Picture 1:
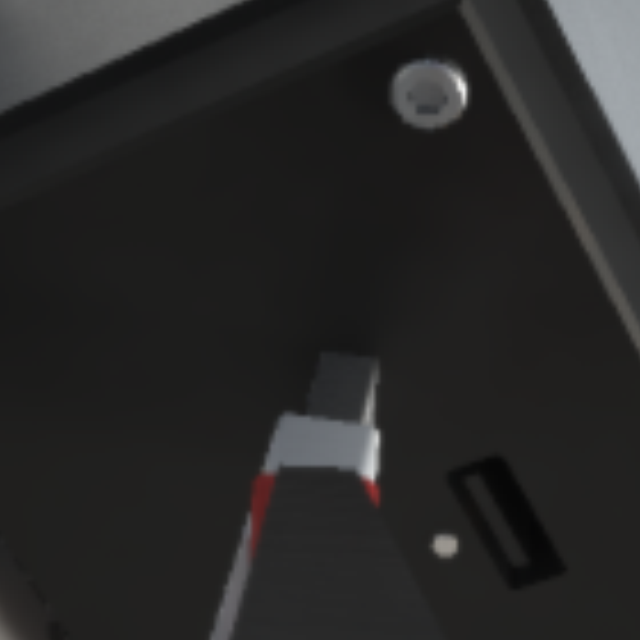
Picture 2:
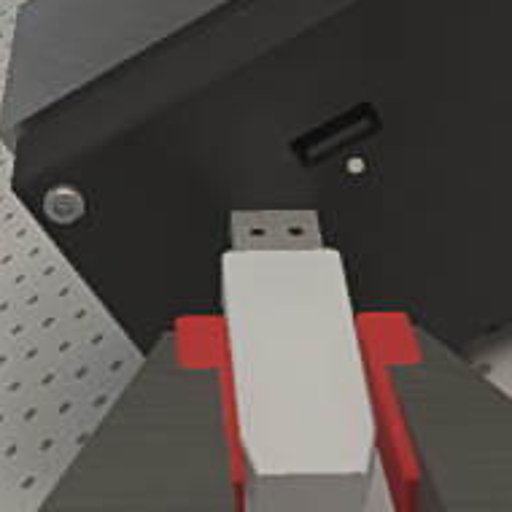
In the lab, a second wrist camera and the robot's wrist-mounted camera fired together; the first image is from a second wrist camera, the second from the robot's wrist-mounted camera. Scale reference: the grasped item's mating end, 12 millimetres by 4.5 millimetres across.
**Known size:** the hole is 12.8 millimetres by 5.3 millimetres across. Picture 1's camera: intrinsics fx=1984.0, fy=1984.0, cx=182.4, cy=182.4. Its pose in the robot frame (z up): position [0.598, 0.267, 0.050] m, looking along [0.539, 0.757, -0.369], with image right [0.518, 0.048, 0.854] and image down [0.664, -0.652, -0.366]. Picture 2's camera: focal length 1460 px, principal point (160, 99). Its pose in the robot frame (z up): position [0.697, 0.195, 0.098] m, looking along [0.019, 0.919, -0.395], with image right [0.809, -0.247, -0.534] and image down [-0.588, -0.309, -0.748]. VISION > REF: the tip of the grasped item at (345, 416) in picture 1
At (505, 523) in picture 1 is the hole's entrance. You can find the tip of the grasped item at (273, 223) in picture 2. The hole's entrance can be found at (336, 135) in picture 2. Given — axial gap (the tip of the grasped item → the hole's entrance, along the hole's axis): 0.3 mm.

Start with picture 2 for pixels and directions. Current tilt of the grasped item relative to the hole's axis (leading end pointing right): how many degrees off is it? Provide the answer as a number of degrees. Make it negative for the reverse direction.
1

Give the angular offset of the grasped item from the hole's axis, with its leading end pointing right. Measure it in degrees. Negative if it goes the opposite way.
1

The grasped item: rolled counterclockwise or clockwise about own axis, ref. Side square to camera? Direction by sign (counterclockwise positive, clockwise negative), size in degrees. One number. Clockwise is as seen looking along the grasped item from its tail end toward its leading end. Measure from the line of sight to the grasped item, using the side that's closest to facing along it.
-8

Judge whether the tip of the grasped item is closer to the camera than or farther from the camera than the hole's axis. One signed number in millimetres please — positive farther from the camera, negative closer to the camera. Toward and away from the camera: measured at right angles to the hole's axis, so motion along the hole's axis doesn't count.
11.7

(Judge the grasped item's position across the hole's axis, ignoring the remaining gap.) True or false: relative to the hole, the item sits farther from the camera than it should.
True

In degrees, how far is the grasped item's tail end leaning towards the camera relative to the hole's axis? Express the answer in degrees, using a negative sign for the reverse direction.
-1

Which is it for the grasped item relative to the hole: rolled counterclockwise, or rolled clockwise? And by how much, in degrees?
Clockwise, 31°

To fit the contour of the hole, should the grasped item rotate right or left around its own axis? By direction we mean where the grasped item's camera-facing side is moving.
Left
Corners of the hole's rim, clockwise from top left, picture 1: (441, 473), (501, 452), (569, 573), (510, 591)
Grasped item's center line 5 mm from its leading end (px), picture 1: (336, 451)
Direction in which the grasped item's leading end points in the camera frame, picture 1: [0.21, -0.44, 0.88]
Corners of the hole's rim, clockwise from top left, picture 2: (286, 143), (368, 98), (386, 127), (305, 171)
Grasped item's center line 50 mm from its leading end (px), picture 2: (308, 469)
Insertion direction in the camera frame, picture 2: [-0.02, -0.46, 0.89]
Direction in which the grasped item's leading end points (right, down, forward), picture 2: [-0.01, -0.48, 0.88]
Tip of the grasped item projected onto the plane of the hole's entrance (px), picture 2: (273, 222)
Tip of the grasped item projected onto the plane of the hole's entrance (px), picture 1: (345, 414)

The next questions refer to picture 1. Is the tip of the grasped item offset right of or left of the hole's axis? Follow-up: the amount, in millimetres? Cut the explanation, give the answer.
Left, 13.9 mm
